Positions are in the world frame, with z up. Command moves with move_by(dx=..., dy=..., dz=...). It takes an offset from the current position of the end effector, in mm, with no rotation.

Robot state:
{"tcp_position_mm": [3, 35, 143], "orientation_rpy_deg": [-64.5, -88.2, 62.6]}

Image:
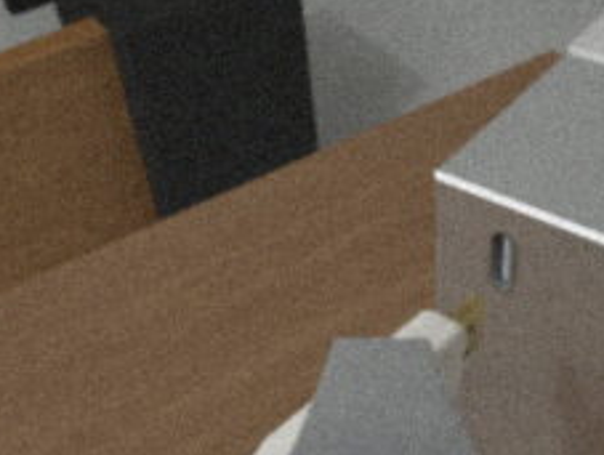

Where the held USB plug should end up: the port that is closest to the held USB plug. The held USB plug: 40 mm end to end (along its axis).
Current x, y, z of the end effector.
[3, 35, 143]
